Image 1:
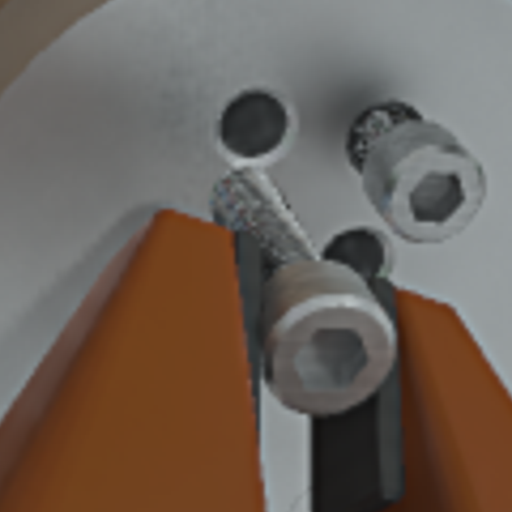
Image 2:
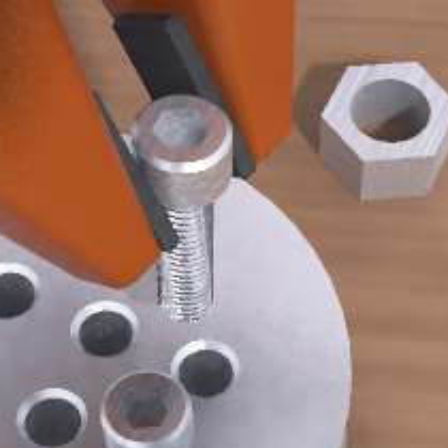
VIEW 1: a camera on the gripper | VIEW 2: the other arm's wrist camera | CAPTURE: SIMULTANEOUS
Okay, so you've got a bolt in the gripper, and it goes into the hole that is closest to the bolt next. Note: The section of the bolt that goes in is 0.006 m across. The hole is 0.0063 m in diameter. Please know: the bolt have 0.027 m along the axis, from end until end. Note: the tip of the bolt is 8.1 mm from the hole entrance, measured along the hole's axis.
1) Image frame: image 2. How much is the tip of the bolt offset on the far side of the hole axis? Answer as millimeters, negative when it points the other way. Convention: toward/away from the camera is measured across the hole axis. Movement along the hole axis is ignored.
3.9
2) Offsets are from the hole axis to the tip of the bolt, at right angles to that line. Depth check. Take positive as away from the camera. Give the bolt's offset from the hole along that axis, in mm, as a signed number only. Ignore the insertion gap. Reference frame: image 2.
+3.9
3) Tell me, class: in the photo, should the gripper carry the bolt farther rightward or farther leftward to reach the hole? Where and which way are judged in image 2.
It should carry it farther rightward.
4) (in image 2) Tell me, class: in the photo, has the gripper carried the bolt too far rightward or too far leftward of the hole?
It has carried it too far leftward.
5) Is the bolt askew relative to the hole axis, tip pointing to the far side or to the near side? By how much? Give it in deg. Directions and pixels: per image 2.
1.3° to the near side
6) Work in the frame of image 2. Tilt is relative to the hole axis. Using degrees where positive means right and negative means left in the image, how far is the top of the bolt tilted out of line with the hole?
2.7°
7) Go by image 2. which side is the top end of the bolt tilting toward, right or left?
right
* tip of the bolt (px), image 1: (243, 198)
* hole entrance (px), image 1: (255, 128)
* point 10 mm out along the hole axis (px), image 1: (287, 175)
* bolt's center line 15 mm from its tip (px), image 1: (286, 278)
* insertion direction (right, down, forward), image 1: [-0.28, -0.42, 0.86]
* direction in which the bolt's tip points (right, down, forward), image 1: [-0.24, -0.39, 0.89]
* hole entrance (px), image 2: (205, 369)
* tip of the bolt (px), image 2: (186, 301)
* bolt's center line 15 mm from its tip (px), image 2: (183, 213)
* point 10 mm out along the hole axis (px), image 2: (200, 321)
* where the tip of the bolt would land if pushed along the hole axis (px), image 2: (190, 341)
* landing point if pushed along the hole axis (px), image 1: (220, 159)
